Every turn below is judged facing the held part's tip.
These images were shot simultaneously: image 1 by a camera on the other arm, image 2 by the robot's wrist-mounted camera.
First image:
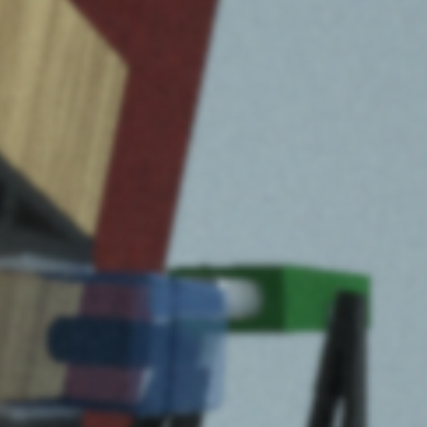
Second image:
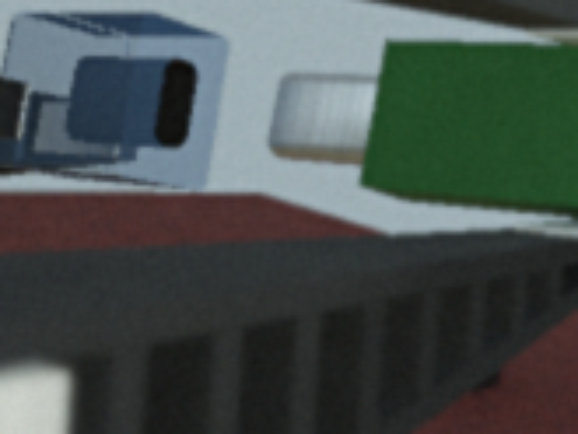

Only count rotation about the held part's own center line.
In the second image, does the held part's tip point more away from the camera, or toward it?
away
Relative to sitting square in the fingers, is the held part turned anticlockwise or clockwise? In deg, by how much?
11.6 deg anticlockwise
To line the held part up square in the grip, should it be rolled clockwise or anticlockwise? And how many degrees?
11.6 deg clockwise
